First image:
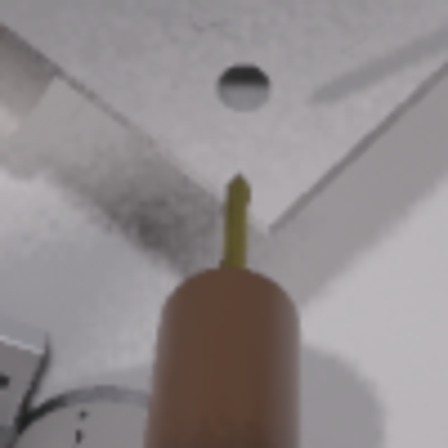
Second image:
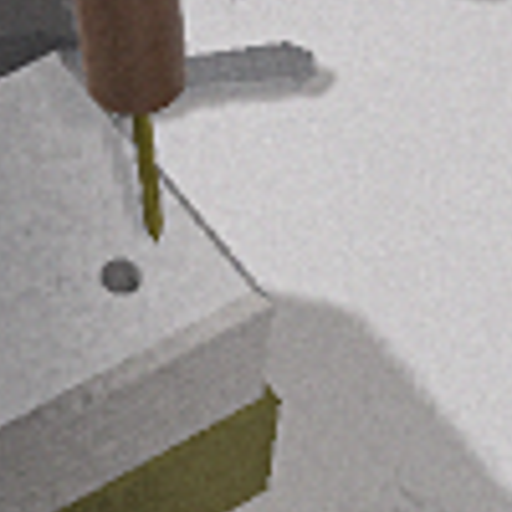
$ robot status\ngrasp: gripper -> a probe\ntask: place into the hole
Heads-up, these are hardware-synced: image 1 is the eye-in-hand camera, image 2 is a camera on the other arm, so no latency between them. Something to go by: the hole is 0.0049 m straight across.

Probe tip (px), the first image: x=239, y=173
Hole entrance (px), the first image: x=244, y=88
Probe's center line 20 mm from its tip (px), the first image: x=232, y=284
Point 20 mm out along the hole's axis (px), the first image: x=237, y=212
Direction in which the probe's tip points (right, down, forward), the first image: [0.02, -0.34, 0.94]
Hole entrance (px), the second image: x=121, y=276
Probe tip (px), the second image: x=156, y=241
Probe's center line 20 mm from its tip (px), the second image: x=142, y=122
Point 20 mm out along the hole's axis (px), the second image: x=127, y=165
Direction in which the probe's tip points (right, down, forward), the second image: [0.09, 0.63, 0.77]
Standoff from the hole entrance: 8.2 mm
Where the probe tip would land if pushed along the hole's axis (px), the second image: x=153, y=285
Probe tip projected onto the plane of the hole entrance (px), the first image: x=241, y=124
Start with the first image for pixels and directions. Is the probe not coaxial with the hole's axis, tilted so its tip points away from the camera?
Yes
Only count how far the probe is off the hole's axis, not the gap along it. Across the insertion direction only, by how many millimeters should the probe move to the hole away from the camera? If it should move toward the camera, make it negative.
-3.7 mm
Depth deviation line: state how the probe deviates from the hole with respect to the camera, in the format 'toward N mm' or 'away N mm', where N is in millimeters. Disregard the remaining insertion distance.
away 3.7 mm
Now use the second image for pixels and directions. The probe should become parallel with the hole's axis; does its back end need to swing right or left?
Right
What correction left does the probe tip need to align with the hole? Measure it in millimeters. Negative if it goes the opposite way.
3.6
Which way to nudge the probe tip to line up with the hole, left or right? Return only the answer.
Left
